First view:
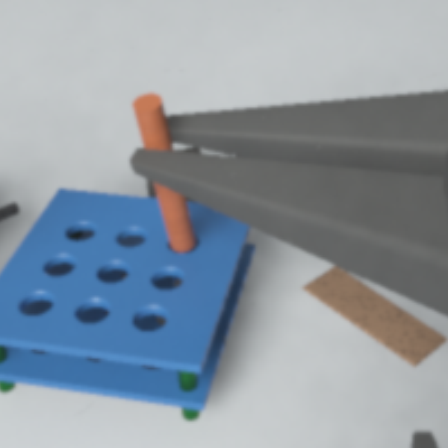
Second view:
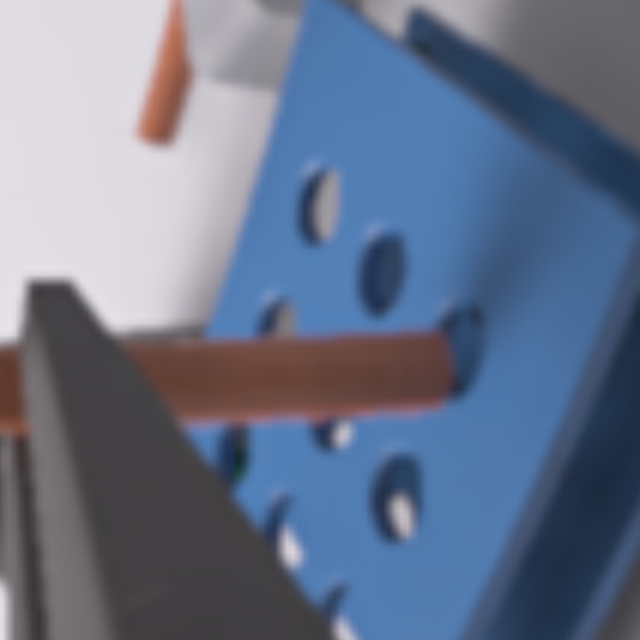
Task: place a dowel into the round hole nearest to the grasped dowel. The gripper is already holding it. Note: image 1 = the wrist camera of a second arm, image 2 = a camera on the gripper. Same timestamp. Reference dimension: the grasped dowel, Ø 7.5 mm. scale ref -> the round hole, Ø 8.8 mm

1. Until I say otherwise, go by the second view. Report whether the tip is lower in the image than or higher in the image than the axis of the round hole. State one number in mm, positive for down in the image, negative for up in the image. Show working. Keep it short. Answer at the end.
Tip at (433, 369), round hole at (454, 349)
Gap along the axis ≈ 1.9 mm
Pushed straight in, it lands at (450, 371)
Its miss has a component of 22.0 px down in the image
Scale that way ≈ 11.02 px/mm
Offset = 22.0 / 11.02 = 2.0 mm
So: 2.0
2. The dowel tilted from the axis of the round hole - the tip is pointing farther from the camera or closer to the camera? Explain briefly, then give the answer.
If it were straight, the dowel would be seen about 55° from end-on
It's seen about 63° from end-on
Its back end leans 63 - 55 = 8° farther from the camera, so its tip points closer to the camera
So: Closer
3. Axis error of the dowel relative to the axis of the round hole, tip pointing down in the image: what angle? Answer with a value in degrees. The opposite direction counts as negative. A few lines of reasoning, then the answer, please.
Tip at (433, 369)
30 mm back along its center line: (121, 384)
If it were straight, that would be at (138, 347)
The difference has a component of 39.4 px down in the image
At about 11.86 px/mm, that's 39.4 / 11.86 = 3.3 mm
Its back end leans asin(3.3 / 30) = 6° that way, so its tip points up in the image
So: -6
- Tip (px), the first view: (183, 242)
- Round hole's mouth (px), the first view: (183, 243)
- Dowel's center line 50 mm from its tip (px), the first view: (148, 105)
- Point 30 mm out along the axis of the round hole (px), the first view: (175, 157)
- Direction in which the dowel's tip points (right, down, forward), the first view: [0.11, 0.73, 0.67]
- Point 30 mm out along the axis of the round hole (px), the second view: (163, 325)
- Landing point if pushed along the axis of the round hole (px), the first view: (183, 247)
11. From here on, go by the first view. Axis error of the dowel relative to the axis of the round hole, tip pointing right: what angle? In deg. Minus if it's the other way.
7
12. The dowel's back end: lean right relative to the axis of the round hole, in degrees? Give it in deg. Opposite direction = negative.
-7
